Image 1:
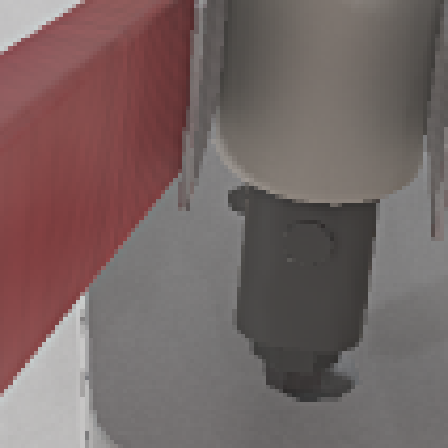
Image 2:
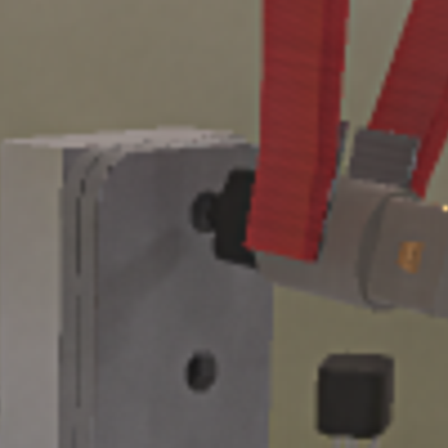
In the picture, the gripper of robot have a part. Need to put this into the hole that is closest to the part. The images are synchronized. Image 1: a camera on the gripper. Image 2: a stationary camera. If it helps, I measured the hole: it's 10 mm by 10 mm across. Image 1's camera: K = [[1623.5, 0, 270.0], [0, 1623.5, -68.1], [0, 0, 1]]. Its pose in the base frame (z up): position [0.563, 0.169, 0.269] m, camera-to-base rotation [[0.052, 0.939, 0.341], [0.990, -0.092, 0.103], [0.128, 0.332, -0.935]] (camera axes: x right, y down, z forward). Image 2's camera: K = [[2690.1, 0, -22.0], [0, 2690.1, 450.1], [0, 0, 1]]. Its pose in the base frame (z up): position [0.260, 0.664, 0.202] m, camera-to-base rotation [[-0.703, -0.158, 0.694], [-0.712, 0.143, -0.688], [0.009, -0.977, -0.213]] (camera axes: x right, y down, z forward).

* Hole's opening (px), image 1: (311, 372)
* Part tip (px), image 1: (296, 349)
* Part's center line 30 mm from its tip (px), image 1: (325, 86)
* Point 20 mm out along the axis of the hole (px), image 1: (321, 206)
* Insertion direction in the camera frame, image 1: [-0.04, 0.94, 0.33]
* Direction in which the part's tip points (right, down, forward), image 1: [-0.09, 0.96, 0.28]
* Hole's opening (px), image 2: (205, 212)
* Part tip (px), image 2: (221, 211)
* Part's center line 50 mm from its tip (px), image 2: (371, 245)
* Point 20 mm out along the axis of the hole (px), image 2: (267, 221)
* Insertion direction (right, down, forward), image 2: [-0.63, -0.17, 0.76]
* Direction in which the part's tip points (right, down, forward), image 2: [-0.59, -0.22, 0.78]
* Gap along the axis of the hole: 3 mm
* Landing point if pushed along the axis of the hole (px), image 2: (211, 209)
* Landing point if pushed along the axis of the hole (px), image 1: (295, 375)

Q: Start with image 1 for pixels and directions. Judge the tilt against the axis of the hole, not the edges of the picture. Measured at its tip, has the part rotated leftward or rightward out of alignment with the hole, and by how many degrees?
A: Leftward, 3°

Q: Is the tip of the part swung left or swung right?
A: It's swung left.

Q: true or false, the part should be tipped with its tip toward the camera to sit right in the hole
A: false

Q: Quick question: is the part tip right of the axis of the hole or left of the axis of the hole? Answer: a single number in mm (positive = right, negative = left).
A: -2
